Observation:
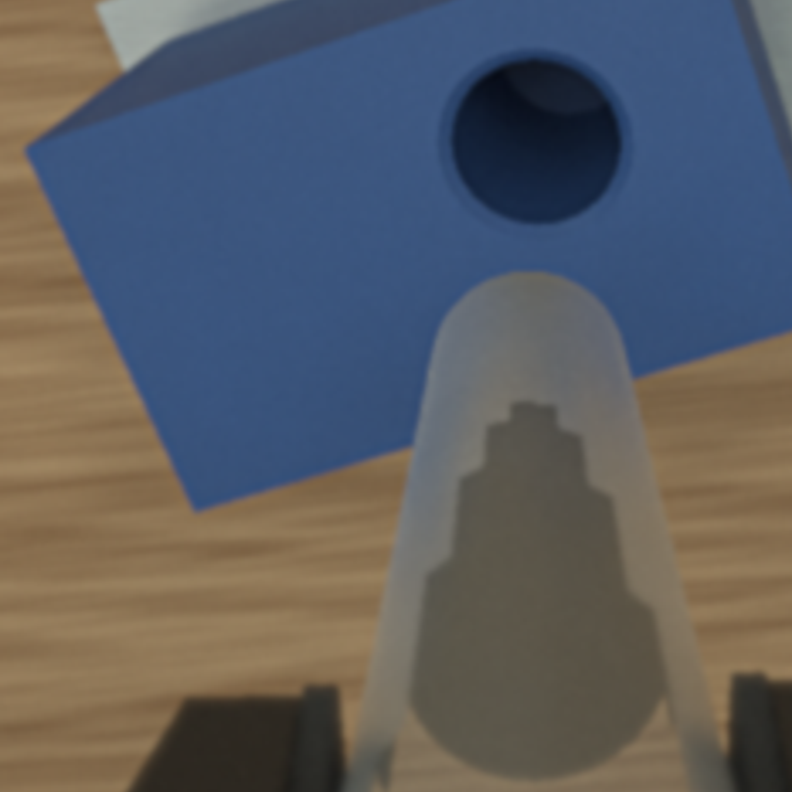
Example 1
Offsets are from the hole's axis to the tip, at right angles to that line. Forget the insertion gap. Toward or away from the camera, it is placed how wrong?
Too far away from the camera
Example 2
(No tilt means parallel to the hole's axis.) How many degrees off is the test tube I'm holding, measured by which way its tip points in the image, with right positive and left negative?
-3°
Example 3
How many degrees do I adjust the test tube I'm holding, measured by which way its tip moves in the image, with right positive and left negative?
3°
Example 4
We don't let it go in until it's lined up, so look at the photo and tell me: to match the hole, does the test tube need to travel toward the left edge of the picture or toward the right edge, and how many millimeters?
Toward the left edge, 4.9 mm
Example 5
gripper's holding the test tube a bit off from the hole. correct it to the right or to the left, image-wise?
to the left
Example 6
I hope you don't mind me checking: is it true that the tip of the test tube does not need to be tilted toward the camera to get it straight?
No
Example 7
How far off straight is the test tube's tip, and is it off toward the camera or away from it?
9°, away from the camera
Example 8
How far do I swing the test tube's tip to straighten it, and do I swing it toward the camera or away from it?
9°, toward the camera
